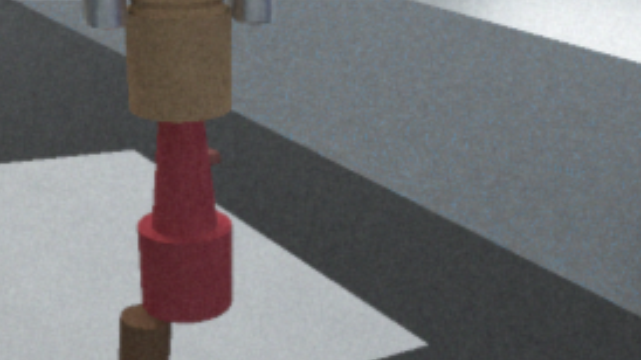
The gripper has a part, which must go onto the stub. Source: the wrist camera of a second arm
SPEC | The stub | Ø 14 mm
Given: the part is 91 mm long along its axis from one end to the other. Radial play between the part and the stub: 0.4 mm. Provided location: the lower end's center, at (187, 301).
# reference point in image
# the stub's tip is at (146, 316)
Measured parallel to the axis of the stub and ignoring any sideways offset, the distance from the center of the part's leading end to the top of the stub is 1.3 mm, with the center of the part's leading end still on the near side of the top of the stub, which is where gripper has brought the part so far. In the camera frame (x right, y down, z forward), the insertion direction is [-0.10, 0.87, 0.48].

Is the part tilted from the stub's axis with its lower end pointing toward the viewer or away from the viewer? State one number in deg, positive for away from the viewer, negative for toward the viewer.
1

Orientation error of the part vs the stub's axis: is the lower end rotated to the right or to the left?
Right

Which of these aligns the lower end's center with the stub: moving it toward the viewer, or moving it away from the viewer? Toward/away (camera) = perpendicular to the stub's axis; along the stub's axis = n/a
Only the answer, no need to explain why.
Toward

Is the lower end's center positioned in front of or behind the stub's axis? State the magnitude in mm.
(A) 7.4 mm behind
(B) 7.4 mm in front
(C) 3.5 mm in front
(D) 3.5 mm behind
A
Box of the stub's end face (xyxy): [119, 303, 172, 329]
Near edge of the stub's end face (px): (145, 329)
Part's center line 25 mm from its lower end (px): (184, 217)
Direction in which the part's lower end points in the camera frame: [0.00, 0.87, 0.50]
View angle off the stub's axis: 61°
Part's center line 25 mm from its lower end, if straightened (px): (193, 216)
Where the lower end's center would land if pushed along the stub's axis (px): (186, 306)
